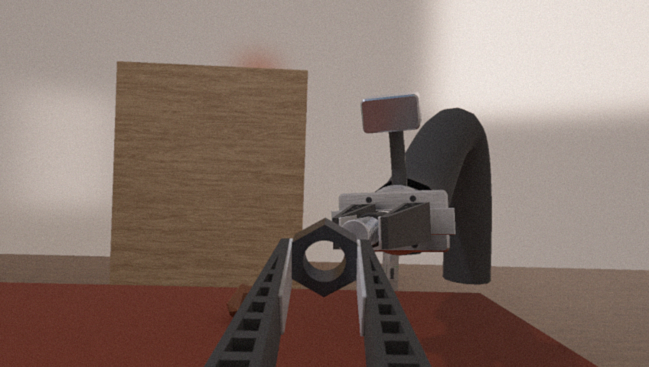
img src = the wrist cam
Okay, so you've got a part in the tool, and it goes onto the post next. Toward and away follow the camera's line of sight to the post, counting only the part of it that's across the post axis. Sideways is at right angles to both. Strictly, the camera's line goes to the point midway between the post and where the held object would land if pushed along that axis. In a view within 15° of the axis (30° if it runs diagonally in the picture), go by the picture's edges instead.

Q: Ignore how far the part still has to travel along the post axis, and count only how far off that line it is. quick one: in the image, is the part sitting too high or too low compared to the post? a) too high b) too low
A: b

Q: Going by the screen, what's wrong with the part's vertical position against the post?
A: It's low

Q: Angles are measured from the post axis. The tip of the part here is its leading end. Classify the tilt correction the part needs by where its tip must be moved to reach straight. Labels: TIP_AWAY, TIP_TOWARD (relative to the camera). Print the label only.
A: TIP_TOWARD

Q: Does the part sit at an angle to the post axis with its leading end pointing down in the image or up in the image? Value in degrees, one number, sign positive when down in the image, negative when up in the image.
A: -15

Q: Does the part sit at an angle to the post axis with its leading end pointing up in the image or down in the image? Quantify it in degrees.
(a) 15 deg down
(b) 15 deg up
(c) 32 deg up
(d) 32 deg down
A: b

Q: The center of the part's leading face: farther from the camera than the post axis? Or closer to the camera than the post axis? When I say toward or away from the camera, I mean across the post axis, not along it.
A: Farther

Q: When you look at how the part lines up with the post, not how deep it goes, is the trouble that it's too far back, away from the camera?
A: Yes

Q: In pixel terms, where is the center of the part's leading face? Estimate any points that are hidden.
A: [325, 251]

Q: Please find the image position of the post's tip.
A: [353, 235]

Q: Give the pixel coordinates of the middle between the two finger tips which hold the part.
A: [324, 256]

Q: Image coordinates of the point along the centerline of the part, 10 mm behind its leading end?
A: [324, 258]

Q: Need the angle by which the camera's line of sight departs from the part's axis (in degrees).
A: 17

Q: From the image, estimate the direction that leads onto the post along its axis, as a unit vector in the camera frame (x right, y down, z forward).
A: [0.33, 0.03, 0.94]

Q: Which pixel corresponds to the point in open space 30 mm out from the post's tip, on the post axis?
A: [334, 241]

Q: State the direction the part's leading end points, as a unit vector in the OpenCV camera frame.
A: [0.01, -0.13, 0.99]

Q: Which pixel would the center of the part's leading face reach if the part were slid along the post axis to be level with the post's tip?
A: [345, 244]

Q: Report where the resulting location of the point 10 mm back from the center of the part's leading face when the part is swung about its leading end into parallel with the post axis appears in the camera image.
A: [316, 254]
